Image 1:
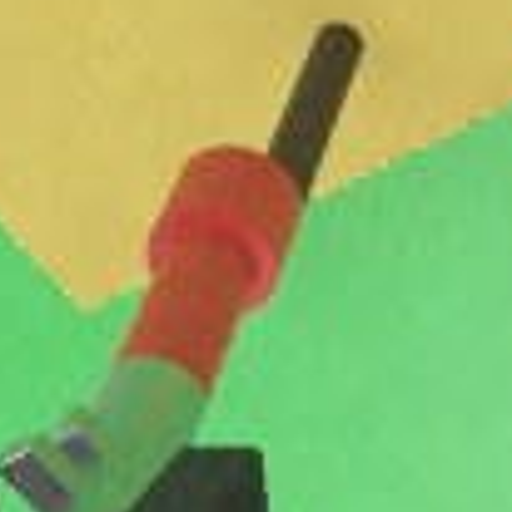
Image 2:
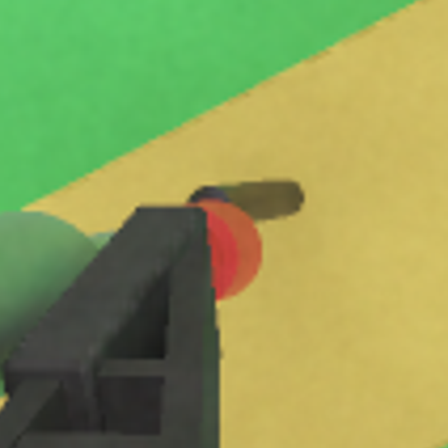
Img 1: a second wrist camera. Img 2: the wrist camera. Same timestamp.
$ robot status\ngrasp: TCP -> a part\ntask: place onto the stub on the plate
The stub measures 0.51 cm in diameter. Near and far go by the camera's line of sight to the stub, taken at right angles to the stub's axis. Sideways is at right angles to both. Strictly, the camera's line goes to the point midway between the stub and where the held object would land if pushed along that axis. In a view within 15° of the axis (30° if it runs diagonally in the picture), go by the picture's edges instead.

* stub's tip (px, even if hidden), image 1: (260, 240)
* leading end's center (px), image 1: (240, 197)
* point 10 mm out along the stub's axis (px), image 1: (234, 304)
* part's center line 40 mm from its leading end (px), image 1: (112, 494)
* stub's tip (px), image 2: (206, 209)
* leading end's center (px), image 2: (214, 250)
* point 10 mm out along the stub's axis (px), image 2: (179, 213)
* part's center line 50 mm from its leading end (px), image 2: (38, 293)
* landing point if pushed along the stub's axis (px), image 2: (214, 250)
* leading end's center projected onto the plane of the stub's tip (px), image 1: (241, 196)
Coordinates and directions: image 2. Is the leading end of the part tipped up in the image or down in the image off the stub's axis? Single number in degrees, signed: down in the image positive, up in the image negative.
0
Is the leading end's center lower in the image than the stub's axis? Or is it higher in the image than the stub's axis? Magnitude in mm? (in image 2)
lower, 4.6 mm
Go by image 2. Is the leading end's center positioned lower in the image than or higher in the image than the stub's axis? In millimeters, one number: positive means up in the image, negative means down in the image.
-4.6
